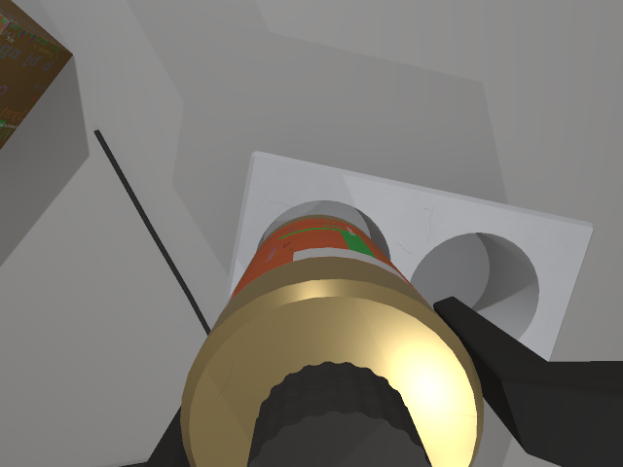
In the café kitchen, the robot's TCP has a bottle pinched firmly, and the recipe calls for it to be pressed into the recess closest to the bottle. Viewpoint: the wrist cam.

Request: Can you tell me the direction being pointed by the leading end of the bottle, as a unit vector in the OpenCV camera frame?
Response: [0.00, -0.18, 0.98]
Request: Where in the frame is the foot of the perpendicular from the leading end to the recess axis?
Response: (324, 275)
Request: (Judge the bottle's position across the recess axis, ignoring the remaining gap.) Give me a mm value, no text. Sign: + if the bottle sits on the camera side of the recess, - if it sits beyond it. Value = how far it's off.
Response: -0.8
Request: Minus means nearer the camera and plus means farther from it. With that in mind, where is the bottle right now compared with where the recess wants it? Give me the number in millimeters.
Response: +0.8 mm
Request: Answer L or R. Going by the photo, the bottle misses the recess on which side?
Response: L
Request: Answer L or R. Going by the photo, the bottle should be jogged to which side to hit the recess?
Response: R
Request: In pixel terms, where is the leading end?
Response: (317, 279)
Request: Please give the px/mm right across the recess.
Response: 2.5
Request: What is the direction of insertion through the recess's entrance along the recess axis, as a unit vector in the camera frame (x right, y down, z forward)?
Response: [-0.03, -0.17, 0.98]
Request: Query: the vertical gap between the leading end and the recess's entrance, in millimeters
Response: 10.0
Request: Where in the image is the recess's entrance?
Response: (322, 268)
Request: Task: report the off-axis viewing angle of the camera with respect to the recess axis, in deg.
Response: 15
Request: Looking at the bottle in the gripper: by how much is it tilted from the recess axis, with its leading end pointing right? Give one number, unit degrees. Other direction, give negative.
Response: 1
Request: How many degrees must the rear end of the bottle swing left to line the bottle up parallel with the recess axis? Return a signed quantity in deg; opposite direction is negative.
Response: -1
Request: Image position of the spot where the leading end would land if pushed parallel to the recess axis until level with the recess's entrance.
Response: (316, 272)
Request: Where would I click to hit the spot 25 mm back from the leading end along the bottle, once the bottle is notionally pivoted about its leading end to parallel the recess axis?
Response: (321, 302)
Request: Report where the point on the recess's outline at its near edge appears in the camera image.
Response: (307, 202)
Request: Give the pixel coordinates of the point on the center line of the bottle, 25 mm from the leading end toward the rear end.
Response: (319, 303)
